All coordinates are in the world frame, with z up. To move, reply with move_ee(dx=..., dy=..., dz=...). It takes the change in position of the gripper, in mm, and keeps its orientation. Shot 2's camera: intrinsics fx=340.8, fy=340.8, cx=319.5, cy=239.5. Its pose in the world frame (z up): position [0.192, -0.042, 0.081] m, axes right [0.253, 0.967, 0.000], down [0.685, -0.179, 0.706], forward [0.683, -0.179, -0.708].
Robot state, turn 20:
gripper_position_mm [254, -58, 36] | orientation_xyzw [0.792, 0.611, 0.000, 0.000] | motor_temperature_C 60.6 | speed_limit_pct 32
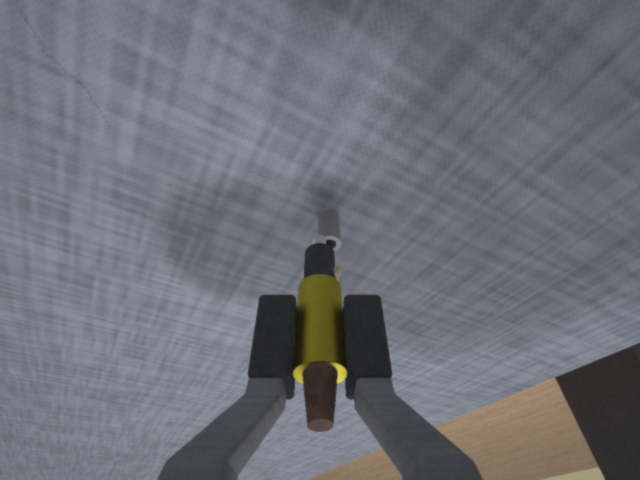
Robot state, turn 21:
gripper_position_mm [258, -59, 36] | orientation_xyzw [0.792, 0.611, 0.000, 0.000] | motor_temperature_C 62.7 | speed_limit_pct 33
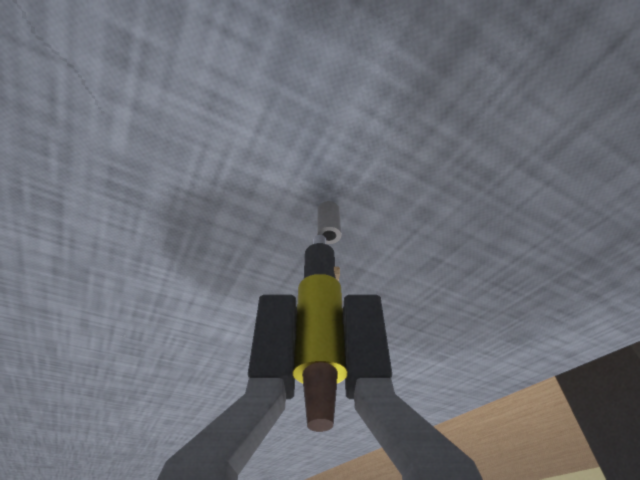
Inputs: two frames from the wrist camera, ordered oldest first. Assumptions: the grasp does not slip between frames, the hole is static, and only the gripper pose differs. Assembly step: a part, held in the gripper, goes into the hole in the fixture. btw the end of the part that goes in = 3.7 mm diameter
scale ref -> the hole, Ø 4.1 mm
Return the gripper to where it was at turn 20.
move_ee(dx=-4, dy=1, dz=0)
